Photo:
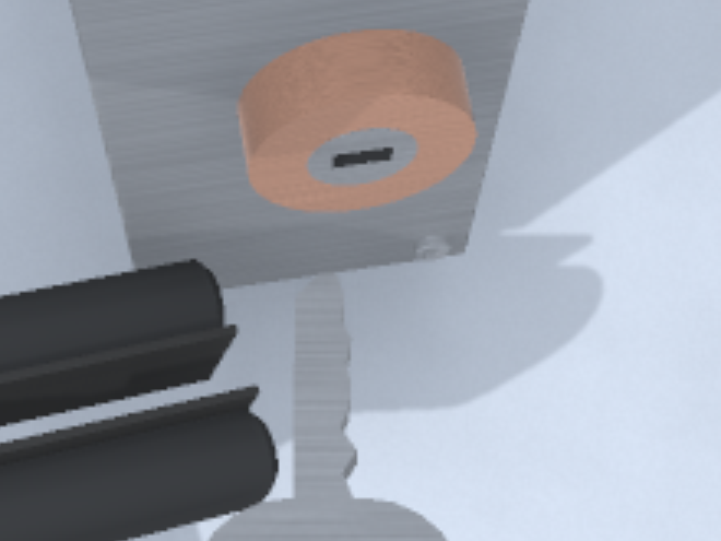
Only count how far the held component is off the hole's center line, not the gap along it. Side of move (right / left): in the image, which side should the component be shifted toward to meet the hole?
Right
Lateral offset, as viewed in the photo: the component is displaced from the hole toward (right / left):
Left
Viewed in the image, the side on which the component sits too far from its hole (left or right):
Left
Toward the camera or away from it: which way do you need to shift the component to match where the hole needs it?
Away
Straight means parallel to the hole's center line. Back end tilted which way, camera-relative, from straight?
Toward the camera.
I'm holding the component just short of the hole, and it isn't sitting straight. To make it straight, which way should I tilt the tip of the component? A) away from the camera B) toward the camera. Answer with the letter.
B
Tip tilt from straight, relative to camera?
17° away from the camera.
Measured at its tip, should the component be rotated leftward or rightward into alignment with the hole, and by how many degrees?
Leftward, 8°
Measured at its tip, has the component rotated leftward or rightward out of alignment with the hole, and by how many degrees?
Rightward, 8°
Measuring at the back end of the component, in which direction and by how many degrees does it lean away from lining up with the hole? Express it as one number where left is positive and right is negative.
+8°
